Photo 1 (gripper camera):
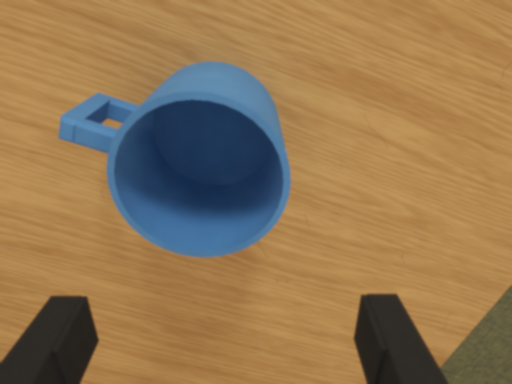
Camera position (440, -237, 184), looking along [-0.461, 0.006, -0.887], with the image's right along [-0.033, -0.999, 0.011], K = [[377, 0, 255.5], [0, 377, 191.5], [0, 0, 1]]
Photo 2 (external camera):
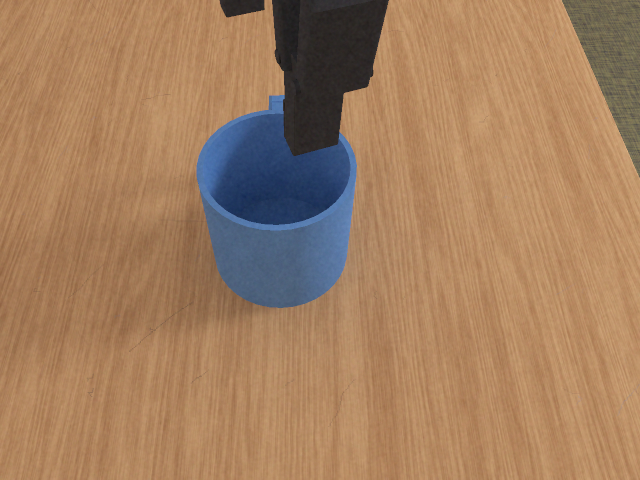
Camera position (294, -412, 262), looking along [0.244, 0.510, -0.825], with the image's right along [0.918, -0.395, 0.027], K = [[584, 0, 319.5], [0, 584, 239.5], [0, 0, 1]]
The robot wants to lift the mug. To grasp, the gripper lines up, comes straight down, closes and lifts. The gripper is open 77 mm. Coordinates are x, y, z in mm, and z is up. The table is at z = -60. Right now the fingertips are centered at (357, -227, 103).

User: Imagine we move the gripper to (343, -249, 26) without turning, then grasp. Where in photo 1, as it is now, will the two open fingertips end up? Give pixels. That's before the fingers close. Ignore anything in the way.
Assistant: (203, 218) and (360, 218)

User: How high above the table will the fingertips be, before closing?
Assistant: 86 mm

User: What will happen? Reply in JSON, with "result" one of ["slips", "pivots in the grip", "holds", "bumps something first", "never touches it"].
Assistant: {"result": "never touches it"}

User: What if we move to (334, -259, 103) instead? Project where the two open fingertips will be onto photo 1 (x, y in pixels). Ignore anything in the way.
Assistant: (210, 368) and (449, 366)

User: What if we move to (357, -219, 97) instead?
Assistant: (77, 304) and (327, 302)

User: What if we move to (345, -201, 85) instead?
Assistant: (48, 309) and (268, 307)

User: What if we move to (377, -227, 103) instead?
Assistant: (76, 263) and (363, 261)

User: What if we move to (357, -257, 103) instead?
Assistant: (199, 315) and (461, 313)

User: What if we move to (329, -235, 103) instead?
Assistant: (139, 381) and (374, 379)
